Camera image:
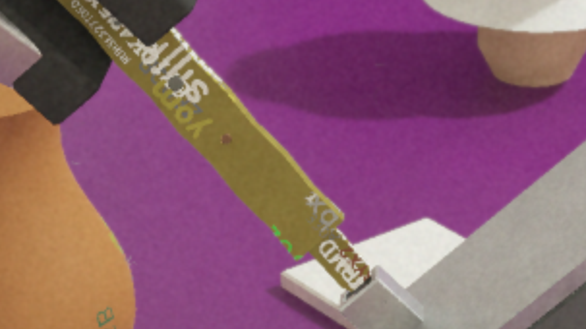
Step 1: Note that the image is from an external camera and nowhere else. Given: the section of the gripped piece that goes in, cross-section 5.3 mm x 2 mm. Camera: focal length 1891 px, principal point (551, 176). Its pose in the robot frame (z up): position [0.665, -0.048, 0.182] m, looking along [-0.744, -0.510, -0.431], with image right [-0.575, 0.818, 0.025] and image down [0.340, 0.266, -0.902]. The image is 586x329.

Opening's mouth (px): (357, 286)
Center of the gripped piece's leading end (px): (361, 282)
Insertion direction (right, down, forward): [0.65, 0.66, 0.37]
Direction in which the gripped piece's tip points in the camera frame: [0.65, 0.74, 0.16]
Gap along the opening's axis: 0.000 m
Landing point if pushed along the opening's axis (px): (363, 284)
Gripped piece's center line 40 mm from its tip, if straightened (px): (169, 104)
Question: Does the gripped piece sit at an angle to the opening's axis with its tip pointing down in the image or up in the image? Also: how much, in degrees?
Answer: Down, 5°
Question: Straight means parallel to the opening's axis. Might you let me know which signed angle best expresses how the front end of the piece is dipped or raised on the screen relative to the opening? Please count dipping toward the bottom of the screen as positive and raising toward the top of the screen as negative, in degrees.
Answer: +5°
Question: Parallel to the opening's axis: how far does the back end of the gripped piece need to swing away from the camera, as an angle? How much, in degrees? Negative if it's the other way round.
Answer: -12
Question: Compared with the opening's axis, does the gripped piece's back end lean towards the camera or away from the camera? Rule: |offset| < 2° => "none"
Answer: Away
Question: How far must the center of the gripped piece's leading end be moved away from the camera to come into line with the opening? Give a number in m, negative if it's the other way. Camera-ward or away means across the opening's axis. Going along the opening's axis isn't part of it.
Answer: +0.001
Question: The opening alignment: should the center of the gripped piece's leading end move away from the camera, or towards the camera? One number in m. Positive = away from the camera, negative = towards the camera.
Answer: +0.001
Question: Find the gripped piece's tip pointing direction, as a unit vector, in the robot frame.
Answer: [-0.24, 0.65, -0.72]
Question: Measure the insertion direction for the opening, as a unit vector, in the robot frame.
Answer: [-0.43, 0.52, -0.74]
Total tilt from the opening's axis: 13°
